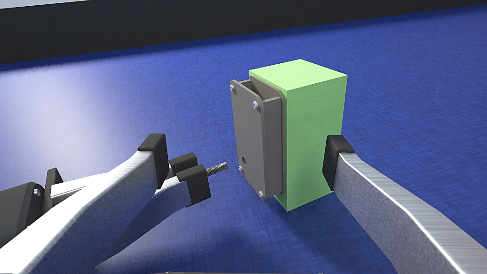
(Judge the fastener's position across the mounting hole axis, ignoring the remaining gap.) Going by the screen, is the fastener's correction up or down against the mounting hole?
The correction is down on the screen.
